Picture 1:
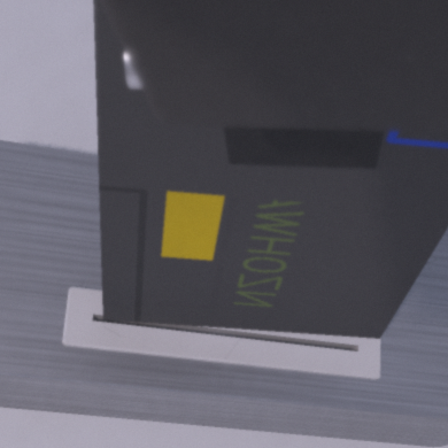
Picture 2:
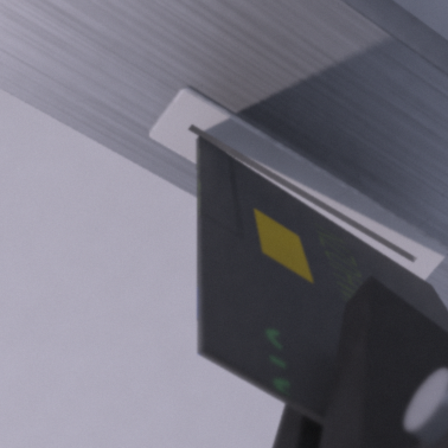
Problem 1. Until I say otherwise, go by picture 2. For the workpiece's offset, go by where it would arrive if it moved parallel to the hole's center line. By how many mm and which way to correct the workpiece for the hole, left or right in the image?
1.0 mm left
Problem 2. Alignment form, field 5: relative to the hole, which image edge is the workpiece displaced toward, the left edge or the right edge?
Right edge
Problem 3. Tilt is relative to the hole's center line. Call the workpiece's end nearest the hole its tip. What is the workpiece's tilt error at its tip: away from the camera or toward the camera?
The tip is off by 13° away from the camera.
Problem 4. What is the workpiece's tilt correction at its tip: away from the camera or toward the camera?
The tip needs 13° toward the camera.
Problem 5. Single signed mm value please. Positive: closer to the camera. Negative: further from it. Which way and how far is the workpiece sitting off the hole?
-1.0
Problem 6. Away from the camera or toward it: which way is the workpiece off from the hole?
away
